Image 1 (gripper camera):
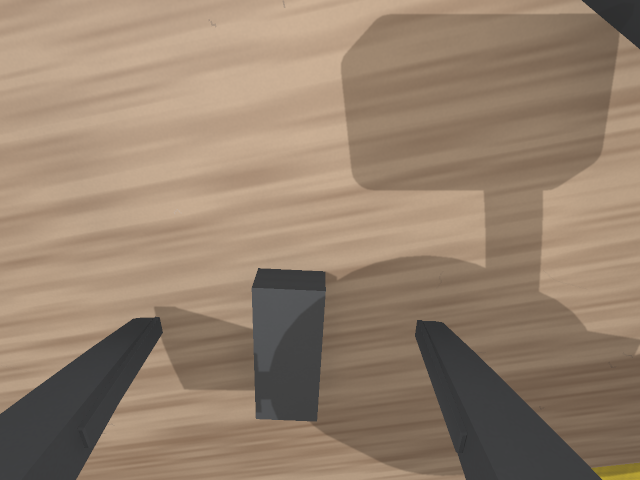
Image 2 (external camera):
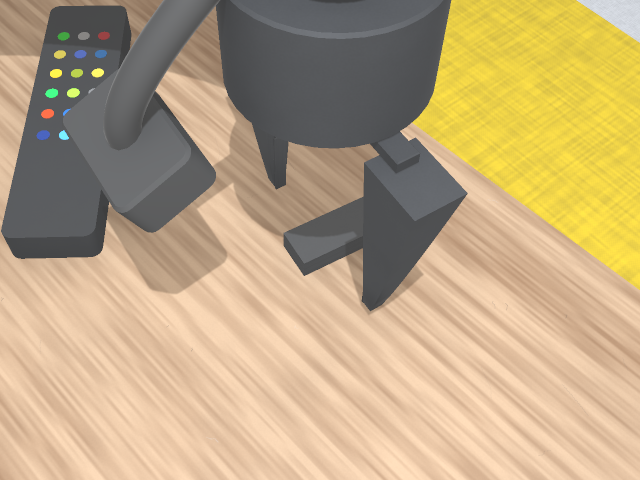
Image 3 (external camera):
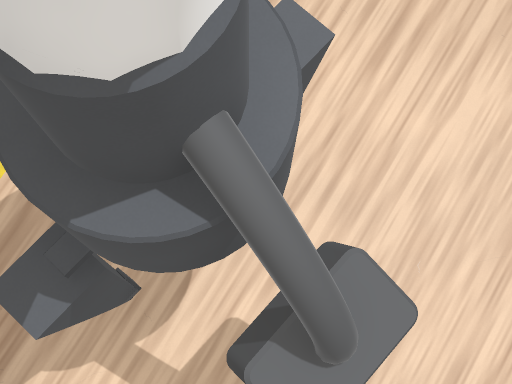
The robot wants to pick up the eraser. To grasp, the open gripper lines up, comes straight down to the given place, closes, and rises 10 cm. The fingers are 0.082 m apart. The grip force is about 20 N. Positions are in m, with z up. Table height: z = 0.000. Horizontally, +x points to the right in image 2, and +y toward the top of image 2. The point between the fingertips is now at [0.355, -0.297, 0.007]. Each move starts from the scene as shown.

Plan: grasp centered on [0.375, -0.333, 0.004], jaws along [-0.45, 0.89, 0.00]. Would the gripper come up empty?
Yes.

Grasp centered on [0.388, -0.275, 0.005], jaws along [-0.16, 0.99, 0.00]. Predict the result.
It slips out as the fingers close.

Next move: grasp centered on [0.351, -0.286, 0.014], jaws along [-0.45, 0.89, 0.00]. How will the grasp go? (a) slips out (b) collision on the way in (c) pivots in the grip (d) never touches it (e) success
d

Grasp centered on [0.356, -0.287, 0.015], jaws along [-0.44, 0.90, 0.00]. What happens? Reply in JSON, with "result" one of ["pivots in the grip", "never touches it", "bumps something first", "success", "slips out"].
{"result": "never touches it"}

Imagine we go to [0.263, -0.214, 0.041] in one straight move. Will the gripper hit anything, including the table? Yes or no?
No

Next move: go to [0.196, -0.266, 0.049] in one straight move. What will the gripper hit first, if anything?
Nothing
